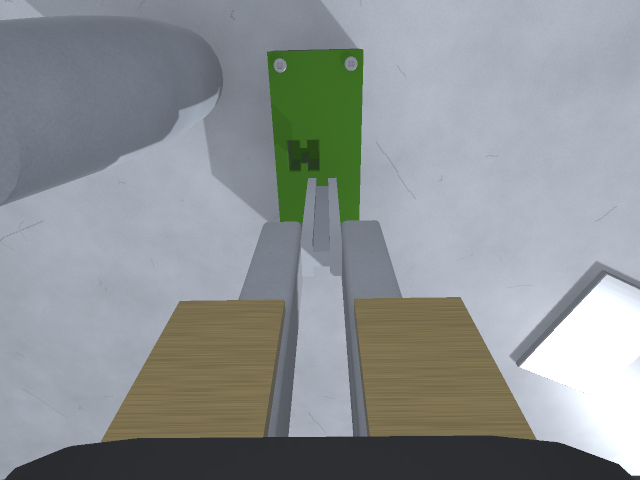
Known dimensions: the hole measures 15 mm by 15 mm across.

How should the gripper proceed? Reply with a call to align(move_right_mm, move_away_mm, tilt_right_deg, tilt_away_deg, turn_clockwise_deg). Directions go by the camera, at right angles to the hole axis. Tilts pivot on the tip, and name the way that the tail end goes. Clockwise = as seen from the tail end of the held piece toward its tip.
align(-10.6, -12.1, 0, 0, 0)
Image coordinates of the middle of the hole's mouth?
[303, 155]
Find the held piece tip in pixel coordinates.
[322, 191]
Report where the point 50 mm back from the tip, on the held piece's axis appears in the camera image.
[321, 239]
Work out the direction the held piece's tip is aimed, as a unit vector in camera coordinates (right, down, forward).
[0.01, -0.45, 0.89]
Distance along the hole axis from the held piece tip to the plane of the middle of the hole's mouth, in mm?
14.7 mm
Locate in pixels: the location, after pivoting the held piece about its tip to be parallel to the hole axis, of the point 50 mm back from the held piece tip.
[321, 239]
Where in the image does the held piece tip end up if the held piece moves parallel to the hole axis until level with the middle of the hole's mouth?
[322, 181]
